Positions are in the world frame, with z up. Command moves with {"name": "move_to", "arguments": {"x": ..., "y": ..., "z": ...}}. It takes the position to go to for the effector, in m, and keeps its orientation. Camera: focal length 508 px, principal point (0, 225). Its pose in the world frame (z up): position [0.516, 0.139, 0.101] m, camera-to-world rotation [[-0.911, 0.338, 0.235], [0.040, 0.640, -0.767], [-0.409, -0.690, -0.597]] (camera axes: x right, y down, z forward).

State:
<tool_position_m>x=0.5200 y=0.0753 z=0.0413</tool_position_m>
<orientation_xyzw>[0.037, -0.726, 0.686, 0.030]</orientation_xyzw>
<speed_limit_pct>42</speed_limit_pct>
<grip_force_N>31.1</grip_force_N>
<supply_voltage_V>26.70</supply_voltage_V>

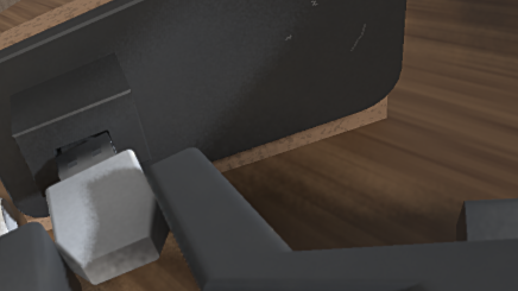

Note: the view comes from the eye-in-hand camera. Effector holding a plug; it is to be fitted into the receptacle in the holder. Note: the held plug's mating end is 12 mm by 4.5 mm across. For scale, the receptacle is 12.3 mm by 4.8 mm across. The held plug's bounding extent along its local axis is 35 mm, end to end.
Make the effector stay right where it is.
{"name": "move_to", "arguments": {"x": 0.5200, "y": 0.0753, "z": 0.0413}}
